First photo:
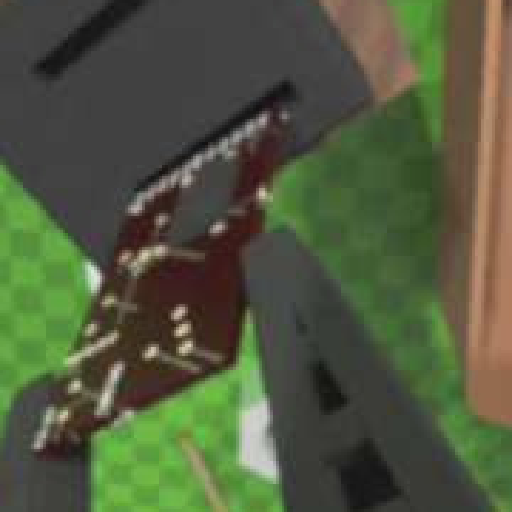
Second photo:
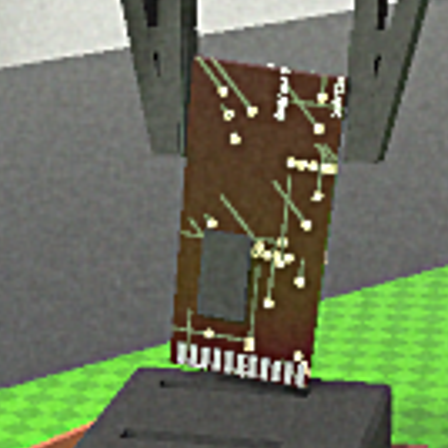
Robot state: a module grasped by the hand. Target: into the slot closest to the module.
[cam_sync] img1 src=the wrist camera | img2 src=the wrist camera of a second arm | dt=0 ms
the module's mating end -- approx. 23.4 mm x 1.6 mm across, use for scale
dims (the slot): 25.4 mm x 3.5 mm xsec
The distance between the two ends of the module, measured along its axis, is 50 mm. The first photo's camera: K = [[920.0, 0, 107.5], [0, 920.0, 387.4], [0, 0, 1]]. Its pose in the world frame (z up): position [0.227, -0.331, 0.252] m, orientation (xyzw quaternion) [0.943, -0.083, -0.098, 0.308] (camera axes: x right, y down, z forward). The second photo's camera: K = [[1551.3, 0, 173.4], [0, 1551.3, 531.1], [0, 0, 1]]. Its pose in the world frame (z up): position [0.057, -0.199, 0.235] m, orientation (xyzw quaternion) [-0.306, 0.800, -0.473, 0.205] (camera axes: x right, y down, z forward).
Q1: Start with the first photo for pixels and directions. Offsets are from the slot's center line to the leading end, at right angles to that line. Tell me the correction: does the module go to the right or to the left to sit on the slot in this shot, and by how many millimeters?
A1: To the right, 0.7 millimeters
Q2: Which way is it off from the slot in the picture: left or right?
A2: Left
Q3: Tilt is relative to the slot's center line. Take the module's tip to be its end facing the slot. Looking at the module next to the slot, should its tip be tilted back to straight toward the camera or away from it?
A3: Its tip should be tilted back away from the camera.
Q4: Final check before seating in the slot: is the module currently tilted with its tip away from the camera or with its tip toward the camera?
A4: It is tilted with its tip 4° toward the camera.
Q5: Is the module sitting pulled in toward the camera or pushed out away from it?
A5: Pushed out away from the camera, 0.6 mm.
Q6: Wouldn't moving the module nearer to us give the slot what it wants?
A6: Yes
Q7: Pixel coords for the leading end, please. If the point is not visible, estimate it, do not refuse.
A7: (206, 157)
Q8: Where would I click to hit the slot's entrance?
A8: (212, 146)
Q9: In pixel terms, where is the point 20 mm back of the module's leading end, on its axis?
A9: (180, 238)
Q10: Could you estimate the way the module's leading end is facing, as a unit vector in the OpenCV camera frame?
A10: [0.22, -0.64, 0.73]
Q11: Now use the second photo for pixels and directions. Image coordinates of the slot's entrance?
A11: (233, 388)
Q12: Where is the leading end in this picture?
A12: (238, 374)
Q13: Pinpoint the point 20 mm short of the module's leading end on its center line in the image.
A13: (250, 258)
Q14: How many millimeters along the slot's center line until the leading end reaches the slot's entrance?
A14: 2.5 mm
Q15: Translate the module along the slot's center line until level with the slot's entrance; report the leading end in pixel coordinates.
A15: (239, 388)
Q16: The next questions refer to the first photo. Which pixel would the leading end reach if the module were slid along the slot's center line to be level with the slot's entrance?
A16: (207, 150)
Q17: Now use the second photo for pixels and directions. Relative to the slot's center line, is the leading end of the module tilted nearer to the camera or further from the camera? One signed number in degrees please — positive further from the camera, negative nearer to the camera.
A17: +2
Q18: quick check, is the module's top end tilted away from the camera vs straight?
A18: no
